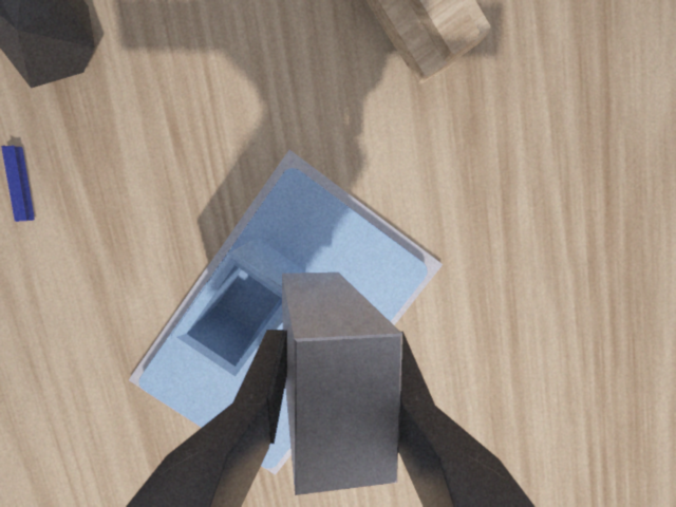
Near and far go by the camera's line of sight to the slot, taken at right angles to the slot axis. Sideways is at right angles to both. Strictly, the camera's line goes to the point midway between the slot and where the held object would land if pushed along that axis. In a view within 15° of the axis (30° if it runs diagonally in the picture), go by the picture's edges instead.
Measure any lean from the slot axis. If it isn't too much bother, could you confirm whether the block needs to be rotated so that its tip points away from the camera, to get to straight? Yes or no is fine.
No

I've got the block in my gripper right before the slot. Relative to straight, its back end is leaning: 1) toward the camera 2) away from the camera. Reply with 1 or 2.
1

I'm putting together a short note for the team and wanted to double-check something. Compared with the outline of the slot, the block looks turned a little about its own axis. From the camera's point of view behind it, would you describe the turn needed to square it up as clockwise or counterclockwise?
Clockwise

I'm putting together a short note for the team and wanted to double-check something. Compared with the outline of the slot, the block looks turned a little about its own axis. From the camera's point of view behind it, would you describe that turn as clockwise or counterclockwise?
Counterclockwise

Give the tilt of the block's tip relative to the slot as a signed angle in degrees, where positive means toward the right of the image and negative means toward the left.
-8°

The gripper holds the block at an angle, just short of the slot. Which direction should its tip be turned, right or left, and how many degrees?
Right, 8 degrees

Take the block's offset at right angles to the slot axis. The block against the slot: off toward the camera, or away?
toward the camera

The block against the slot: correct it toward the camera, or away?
away

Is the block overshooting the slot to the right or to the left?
right

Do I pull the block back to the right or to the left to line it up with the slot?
left
